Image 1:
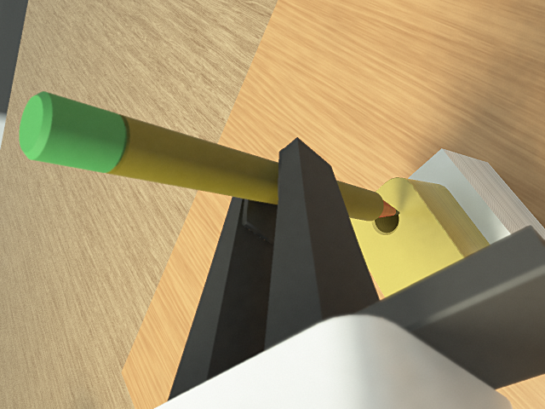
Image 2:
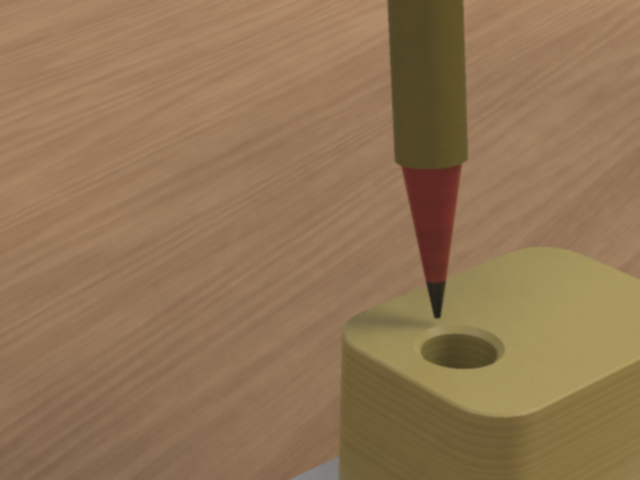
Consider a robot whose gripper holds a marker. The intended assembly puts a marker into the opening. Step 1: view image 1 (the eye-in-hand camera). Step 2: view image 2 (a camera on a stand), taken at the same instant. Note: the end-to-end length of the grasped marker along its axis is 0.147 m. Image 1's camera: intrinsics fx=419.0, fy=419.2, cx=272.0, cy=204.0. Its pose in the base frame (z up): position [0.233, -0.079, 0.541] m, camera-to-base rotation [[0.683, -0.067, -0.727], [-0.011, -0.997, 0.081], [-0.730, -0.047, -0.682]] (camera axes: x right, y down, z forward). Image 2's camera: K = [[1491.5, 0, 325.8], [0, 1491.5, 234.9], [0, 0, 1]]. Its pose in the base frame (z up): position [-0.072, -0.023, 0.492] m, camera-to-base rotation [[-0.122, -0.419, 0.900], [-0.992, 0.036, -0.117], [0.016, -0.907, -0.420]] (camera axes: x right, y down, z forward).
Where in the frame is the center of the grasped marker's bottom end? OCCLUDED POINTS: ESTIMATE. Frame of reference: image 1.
[398, 213]
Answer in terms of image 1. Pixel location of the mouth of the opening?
[385, 218]
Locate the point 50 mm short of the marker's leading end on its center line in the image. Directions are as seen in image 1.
[337, 198]
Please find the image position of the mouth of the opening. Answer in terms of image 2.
[459, 346]
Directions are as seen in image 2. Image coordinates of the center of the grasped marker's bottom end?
[437, 317]
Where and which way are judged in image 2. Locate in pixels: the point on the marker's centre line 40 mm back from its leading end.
[428, 76]
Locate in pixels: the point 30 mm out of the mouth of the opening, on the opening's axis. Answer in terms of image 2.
[470, 171]
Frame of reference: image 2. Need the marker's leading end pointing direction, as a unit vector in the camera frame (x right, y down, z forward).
[0.06, 0.95, 0.32]
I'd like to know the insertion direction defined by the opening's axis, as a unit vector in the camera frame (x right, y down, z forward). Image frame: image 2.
[-0.02, 0.91, 0.42]
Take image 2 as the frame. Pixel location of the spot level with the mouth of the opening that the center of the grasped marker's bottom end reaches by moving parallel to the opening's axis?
[436, 324]
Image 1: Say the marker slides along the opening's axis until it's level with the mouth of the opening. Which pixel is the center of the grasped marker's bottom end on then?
[400, 213]
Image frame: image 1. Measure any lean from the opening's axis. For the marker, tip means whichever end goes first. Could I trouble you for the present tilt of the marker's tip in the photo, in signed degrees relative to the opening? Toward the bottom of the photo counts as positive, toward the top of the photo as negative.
+4°
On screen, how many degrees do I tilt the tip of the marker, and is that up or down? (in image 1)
4°, up
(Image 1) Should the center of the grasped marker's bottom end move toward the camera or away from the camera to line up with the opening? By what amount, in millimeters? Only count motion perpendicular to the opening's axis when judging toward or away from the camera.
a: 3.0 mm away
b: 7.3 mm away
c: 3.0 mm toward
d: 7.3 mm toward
b
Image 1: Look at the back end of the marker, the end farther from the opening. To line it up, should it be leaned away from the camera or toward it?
Away
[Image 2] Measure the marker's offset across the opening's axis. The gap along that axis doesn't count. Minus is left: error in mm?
-3.8 mm
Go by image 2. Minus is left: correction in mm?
3.8 mm
